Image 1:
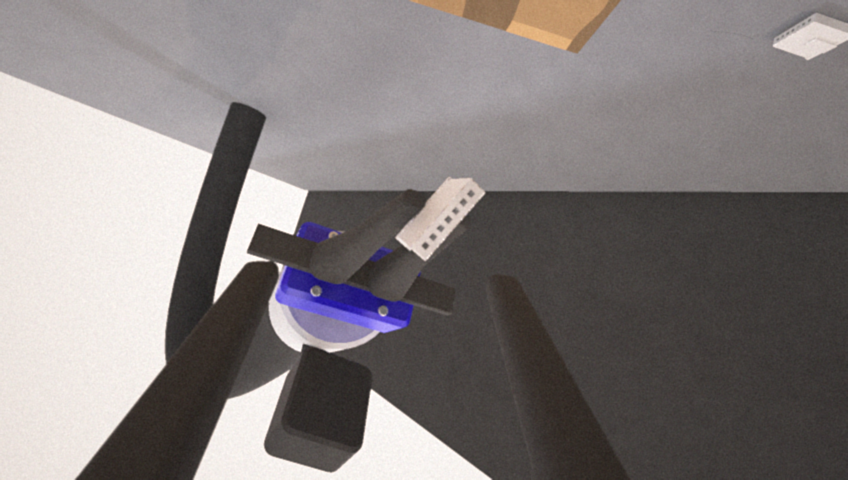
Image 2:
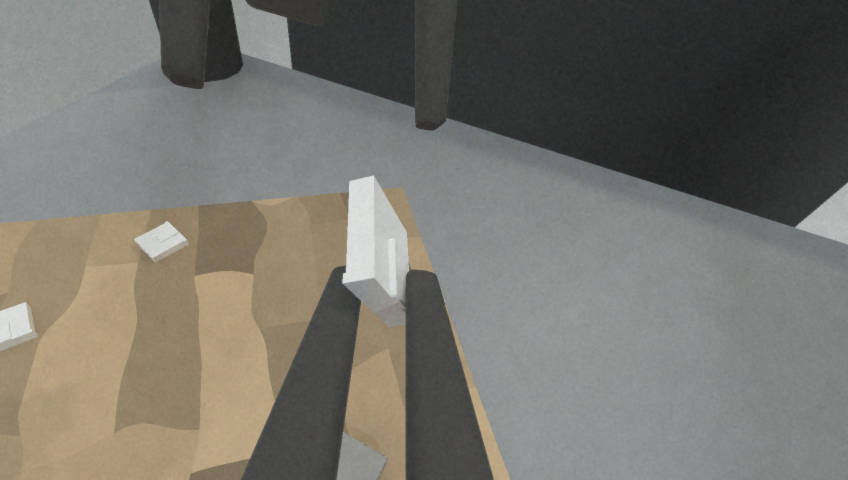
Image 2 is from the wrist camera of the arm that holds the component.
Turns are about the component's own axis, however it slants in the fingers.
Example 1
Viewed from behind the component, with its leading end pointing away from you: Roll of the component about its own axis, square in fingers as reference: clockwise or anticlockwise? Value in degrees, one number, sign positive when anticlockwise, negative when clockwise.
+21
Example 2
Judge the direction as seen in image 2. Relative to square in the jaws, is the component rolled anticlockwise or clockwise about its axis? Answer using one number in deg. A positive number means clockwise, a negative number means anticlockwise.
-21
